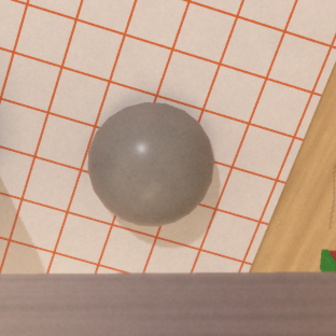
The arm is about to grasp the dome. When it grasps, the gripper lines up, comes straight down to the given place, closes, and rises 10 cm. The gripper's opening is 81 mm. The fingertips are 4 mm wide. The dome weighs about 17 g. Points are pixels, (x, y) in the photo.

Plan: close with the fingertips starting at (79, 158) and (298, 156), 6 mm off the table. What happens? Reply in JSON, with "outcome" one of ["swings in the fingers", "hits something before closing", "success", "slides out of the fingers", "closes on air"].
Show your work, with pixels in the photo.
Way in: clear.
The fingers overlap it by 18 mm from their tips.
Width at the pads: 45 mm
Once gripped, the pads press on it about 15° from head-on.
Weight: about 17 g
Center of mass: (152, 171), 4 mm horizontally from the middle of where it's gripped
The pads can hold that.
Answer: {"outcome": "success"}
